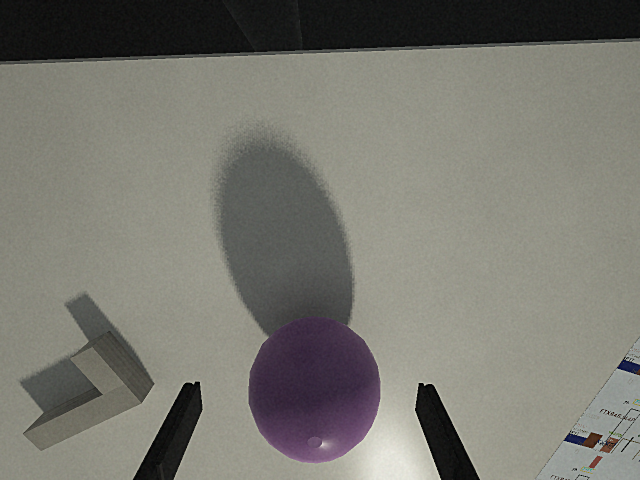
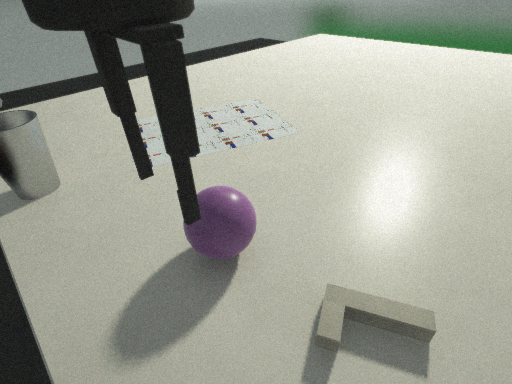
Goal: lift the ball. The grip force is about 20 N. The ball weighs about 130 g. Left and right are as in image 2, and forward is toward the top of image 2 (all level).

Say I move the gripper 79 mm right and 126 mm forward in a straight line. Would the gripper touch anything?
No.
